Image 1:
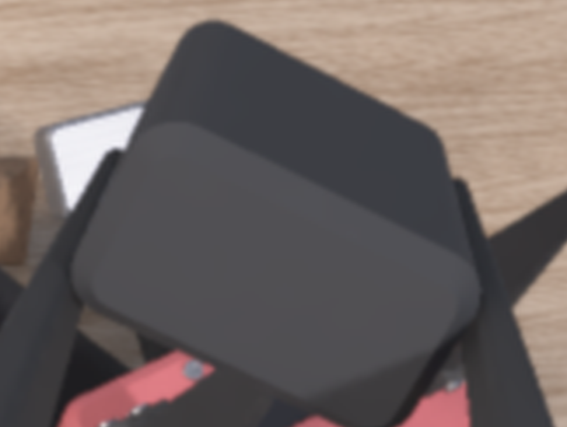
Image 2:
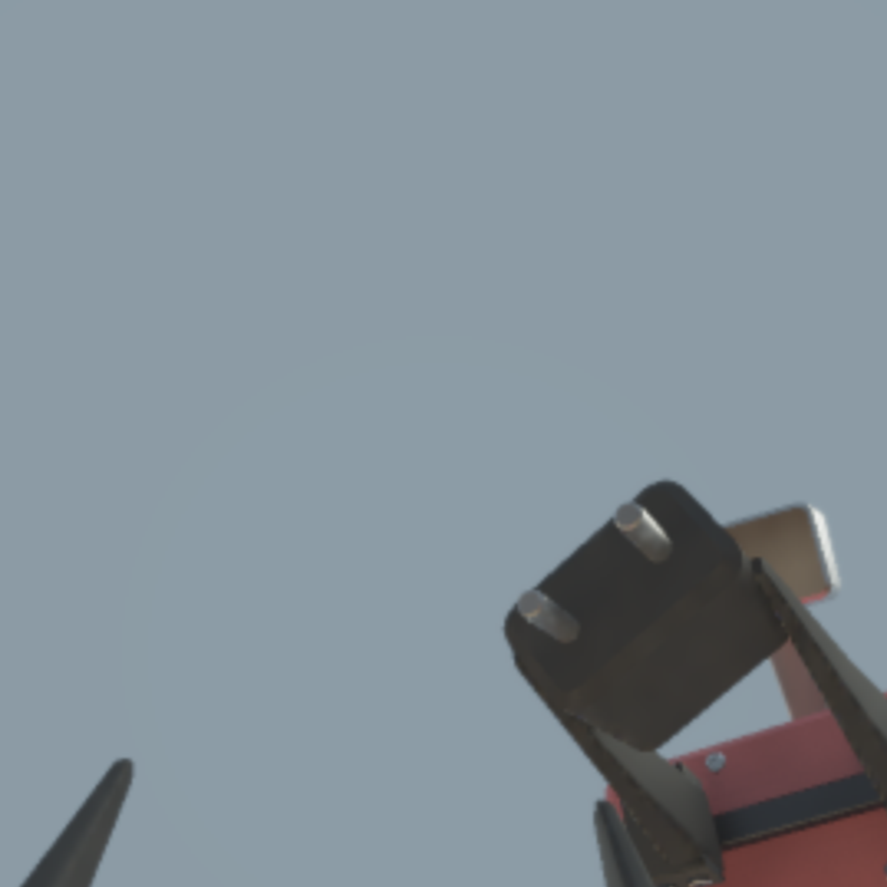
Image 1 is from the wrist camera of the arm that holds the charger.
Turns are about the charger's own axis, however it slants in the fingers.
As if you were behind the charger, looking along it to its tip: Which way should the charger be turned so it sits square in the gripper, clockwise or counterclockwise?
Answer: counterclockwise
